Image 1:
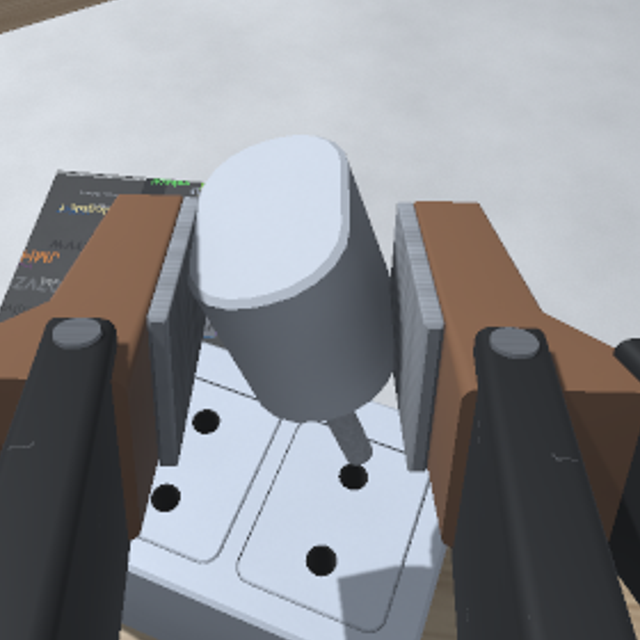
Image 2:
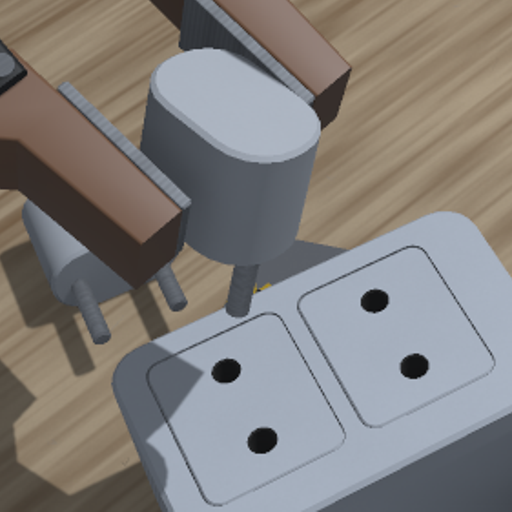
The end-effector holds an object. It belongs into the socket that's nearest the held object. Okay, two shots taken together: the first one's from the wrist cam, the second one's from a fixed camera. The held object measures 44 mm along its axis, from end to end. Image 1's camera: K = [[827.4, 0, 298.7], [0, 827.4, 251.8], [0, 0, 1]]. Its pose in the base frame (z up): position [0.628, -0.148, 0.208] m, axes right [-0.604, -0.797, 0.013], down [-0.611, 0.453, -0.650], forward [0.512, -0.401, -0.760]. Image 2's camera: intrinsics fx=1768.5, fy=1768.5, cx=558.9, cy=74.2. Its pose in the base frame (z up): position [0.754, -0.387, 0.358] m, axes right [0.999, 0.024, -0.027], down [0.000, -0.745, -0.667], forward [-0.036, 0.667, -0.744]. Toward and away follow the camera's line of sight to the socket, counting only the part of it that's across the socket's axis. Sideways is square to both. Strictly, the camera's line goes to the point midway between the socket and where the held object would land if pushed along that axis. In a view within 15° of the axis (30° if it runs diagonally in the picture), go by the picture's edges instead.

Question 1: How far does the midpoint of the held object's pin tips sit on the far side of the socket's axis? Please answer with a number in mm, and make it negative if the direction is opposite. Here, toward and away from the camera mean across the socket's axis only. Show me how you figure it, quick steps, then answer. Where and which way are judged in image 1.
Image 1: leading end at [358, 403], socket at [338, 517]
Image 2: leading end at [201, 281], socket at [244, 405]
Let g be the gap along the axis, d the offset away from image 1's camera, and s the offset to the right in image 1
s ≈ 1.1 mm
In image 1 it looks 17.9 mm out along the axis: 0.39 g + 0.92 d - 0.01 s = 17.9
In image 2 it looks 24.0 mm out along the axis: 0.55 g - 0.78 d - 0.31 s = 24.0
Solving: g = 44.9 mm, d = 0.4 mm
So: 0.4
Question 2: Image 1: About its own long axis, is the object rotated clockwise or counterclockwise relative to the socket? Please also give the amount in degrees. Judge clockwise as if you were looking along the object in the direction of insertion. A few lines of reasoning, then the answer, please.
Across its leading end, its midline runs from [346, 405] to [371, 401]
Matched to the socket, that would run from [346, 401] to [370, 405]
So it's rolled about 21° counterclockwise
So: counterclockwise, 21°
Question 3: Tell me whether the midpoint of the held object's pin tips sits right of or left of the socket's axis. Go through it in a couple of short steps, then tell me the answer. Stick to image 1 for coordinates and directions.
Leading end at [358, 403], socket at [338, 517]
Gap along the axis ≈ 45.0 mm
Pushed straight in, it lands at [343, 516]
Its miss has a component of 5.5 px right
Scale that way ≈ 4.94 px/mm
Offset = 5.5 / 4.94 = 1.1 mm
So: right
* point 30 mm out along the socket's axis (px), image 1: [346, 447]
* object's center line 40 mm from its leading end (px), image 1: [275, 229]
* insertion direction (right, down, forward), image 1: [-0.01, 0.65, 0.76]
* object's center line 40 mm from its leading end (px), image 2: [233, 116]
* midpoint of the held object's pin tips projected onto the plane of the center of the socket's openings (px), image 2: [240, 409]
